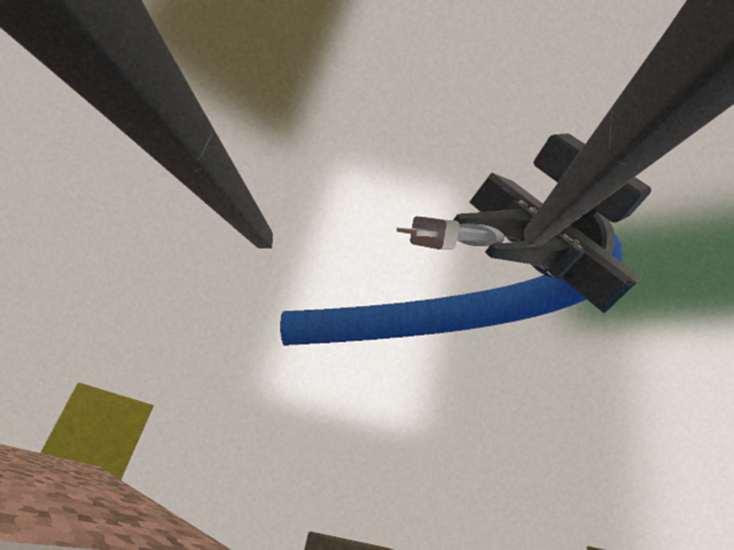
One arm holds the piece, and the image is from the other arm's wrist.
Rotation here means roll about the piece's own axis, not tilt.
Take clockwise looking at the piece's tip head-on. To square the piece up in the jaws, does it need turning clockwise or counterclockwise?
clockwise

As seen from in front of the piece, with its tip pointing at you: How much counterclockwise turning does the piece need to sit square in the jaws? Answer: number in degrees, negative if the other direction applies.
-30

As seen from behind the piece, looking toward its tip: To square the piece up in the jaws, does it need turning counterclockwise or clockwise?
counterclockwise
